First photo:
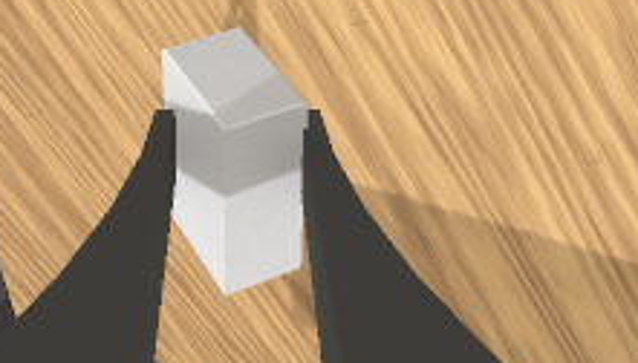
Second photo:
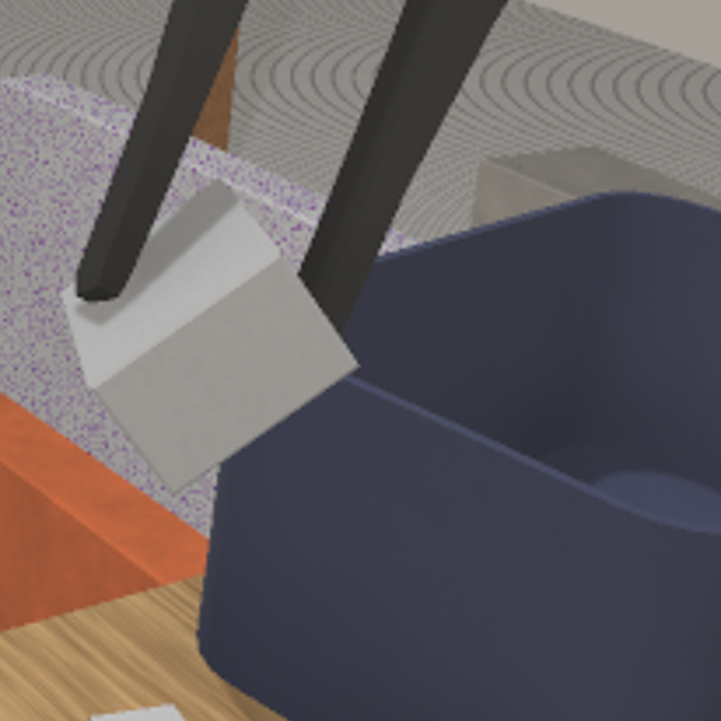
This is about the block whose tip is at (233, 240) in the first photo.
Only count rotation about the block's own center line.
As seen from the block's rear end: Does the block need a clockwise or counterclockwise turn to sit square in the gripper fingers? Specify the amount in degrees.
clockwise, 27°
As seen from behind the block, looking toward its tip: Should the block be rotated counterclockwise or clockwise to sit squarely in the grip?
clockwise
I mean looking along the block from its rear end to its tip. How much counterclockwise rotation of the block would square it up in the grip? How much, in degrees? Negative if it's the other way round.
-27
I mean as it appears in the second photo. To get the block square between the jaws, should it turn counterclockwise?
yes
